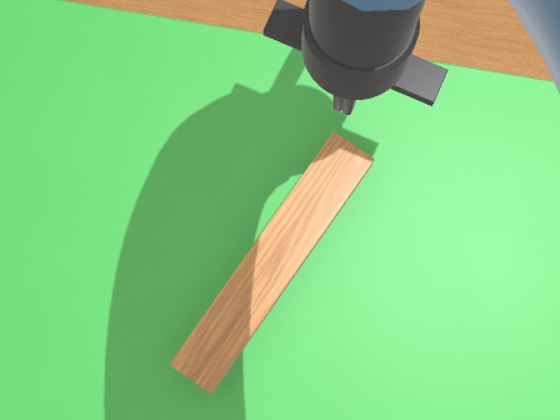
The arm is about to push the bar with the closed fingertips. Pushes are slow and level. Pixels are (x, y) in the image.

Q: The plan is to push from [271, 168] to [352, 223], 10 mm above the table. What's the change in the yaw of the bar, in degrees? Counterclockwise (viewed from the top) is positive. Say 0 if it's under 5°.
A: -27
